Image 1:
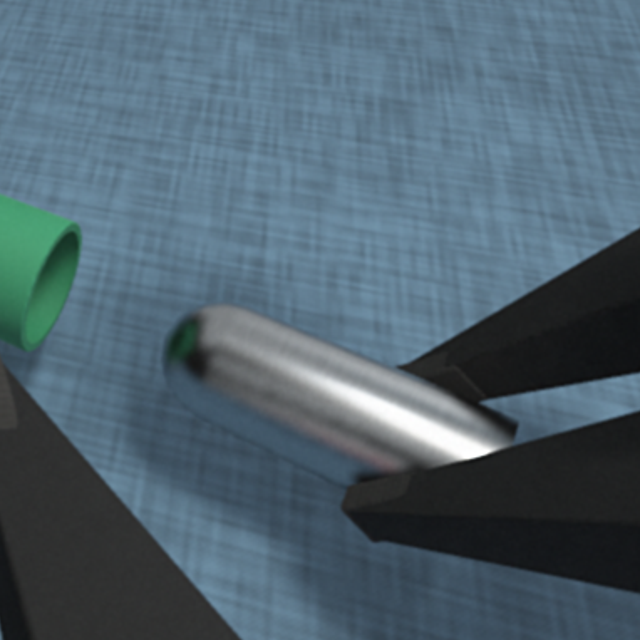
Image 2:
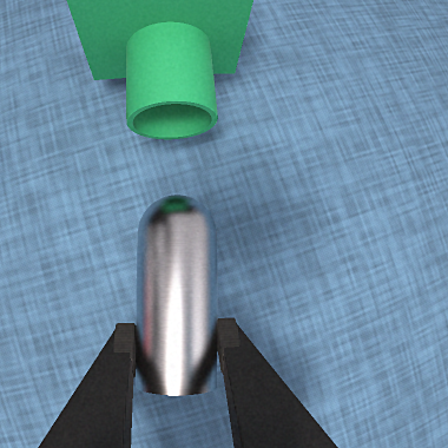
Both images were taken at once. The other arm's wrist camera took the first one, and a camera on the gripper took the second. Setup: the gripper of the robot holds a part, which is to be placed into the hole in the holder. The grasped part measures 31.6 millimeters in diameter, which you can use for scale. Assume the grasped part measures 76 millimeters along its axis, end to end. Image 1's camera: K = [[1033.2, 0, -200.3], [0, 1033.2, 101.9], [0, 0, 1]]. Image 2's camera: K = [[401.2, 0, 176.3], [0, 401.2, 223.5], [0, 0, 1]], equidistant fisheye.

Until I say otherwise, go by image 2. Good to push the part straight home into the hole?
Not yet. Swing the part's rear end 3° right, pivoting on its tip. Shift the part 1 mm closer to the camera. Then push it straight in.
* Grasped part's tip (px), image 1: (167, 336)
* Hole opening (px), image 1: (53, 287)
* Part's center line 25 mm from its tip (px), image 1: (263, 380)
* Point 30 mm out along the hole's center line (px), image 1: (157, 330)
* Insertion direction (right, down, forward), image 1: [-0.80, -0.29, 0.52]
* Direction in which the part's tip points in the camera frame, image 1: [-0.77, -0.31, 0.56]
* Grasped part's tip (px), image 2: (177, 196)
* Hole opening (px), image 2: (172, 122)
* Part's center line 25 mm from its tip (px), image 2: (177, 258)
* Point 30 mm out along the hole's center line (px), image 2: (175, 189)
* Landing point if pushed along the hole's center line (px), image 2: (173, 123)
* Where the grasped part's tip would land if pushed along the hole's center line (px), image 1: (53, 289)
